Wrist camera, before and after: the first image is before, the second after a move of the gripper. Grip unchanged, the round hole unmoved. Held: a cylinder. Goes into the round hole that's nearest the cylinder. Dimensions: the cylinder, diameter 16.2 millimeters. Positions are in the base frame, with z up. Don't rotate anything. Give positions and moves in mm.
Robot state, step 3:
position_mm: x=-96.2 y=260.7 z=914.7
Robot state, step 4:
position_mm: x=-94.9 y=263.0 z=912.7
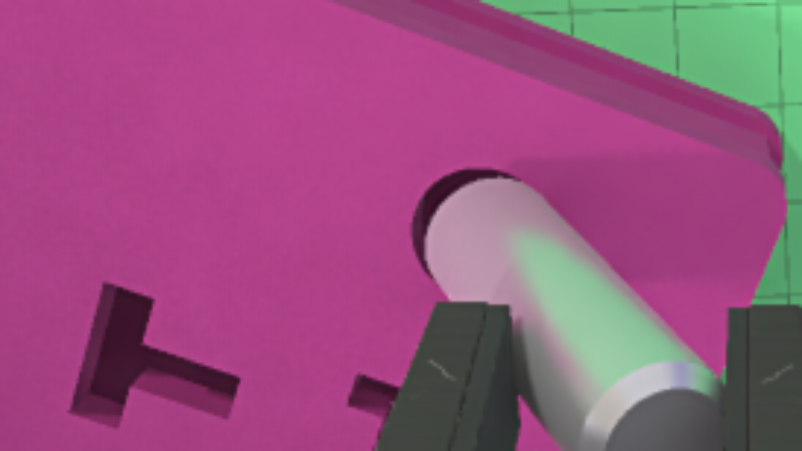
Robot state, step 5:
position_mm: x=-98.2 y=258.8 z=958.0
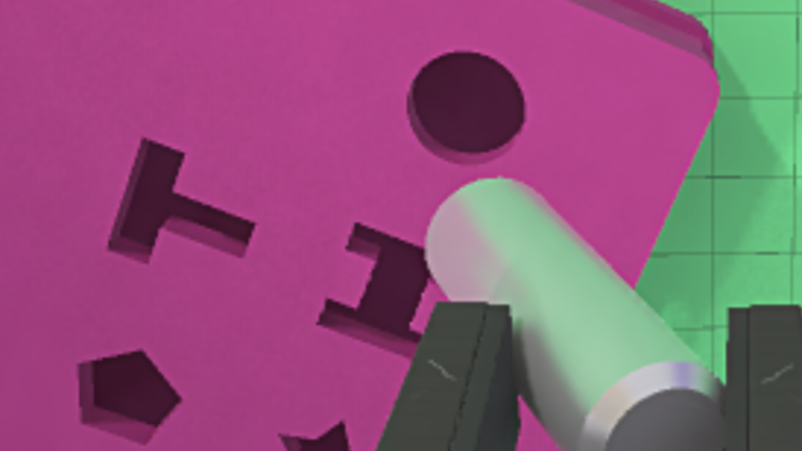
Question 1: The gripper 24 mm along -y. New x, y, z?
x=-98.2 y=234.8 z=958.0
